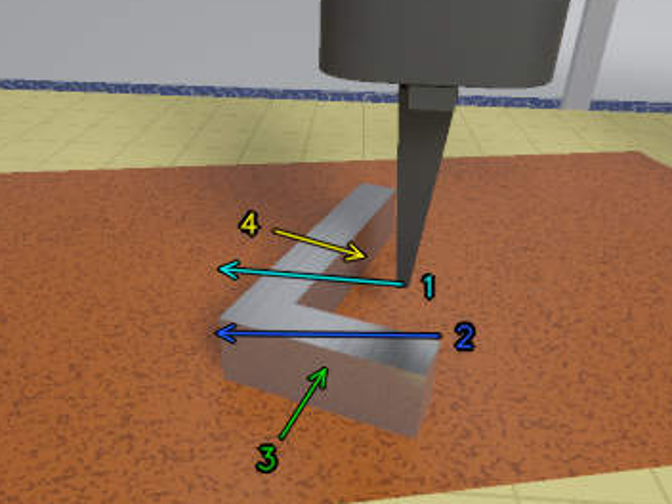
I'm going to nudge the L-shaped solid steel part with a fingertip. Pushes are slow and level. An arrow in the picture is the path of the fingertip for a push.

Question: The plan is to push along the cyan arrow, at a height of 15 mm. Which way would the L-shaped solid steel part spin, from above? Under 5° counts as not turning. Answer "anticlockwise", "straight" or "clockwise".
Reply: anticlockwise
